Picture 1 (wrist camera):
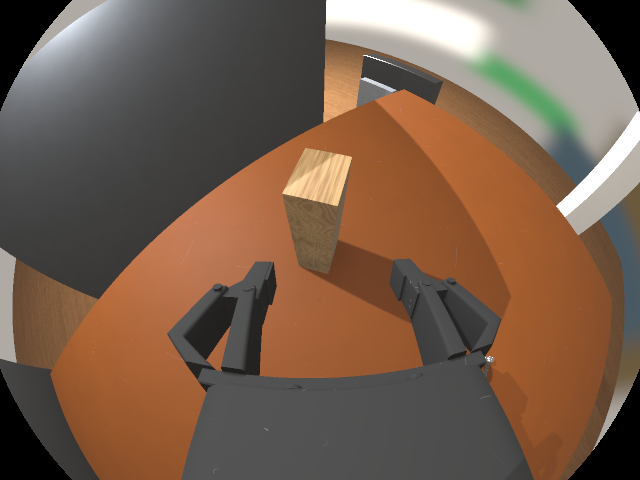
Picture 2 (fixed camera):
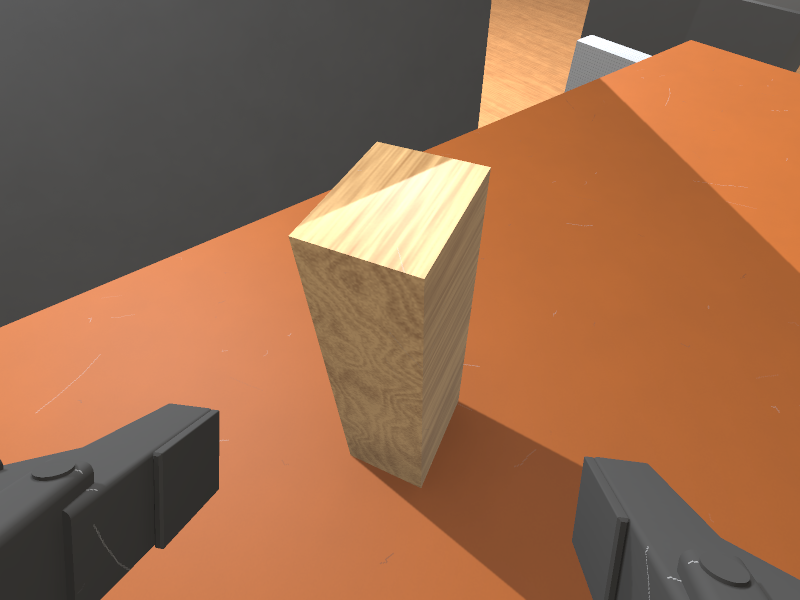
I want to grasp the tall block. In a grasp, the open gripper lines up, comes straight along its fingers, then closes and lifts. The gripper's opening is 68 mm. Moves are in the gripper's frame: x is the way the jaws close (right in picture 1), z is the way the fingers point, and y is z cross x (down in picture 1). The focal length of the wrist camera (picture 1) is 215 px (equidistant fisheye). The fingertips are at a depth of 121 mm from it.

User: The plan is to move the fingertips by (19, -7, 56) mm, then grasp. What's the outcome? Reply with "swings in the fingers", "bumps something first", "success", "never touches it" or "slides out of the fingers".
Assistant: bumps something first

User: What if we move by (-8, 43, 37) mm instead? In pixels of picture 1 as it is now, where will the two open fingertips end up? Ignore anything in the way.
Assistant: (278, 293) and (360, 292)

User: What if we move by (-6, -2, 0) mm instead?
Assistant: (264, 270) and (382, 268)
